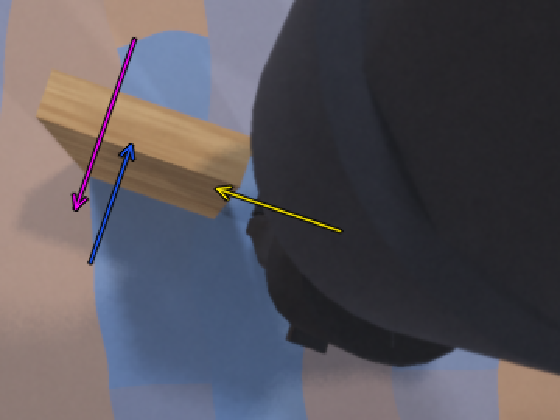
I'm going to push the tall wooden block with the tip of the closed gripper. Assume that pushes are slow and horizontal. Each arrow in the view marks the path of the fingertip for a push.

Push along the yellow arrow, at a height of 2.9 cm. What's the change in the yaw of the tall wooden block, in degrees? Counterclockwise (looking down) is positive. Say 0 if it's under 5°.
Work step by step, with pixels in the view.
The push goes from (340, 231) to (217, 189).
In the view, it goes mostly left.
The center of mass is at (152, 161). Projected to the push's height, it's at (153, 171).
The push's line passes through the center of mass.
Pushing left, through the center of mass, slides it with almost no turn.
Answer: 0
